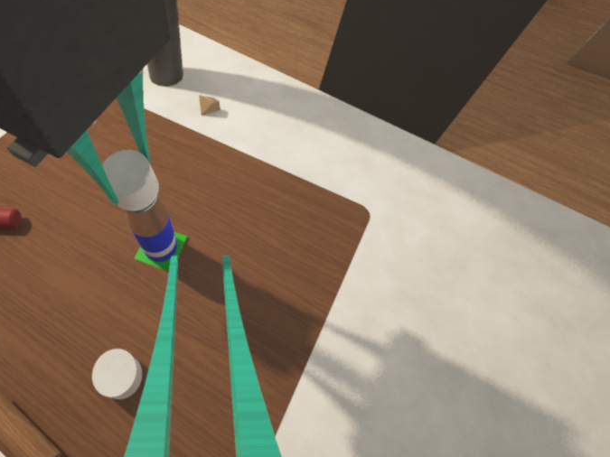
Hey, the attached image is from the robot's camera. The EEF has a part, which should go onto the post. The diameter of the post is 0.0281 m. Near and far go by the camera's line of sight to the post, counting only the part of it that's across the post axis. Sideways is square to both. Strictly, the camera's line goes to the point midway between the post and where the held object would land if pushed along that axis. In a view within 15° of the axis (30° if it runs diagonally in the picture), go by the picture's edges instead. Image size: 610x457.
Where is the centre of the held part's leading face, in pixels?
[135, 189]
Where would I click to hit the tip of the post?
[138, 195]
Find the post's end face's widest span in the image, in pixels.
37
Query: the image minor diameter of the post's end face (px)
30
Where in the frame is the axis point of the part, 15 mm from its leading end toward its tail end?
[129, 179]
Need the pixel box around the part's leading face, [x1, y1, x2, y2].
[112, 168, 158, 210]
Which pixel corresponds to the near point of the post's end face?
[144, 210]
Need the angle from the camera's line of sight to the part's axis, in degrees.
30
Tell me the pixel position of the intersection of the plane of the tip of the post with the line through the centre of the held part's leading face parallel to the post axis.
[139, 197]
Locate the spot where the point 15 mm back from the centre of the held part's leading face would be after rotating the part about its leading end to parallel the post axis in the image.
[130, 177]
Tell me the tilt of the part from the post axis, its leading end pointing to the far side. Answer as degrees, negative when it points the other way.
4
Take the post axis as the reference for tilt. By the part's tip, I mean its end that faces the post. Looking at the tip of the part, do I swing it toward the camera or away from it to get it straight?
Toward
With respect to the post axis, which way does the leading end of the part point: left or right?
right
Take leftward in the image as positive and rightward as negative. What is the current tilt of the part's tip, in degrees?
-5°
